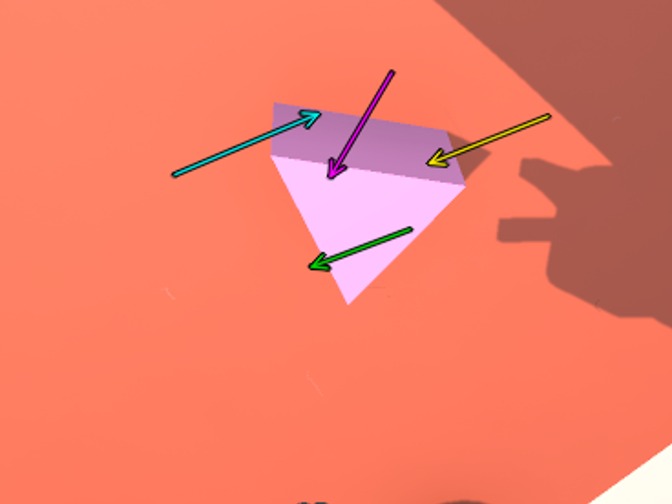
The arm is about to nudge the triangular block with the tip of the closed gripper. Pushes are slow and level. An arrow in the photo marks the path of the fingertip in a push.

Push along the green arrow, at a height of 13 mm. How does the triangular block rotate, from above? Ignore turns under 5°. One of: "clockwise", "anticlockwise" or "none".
clockwise
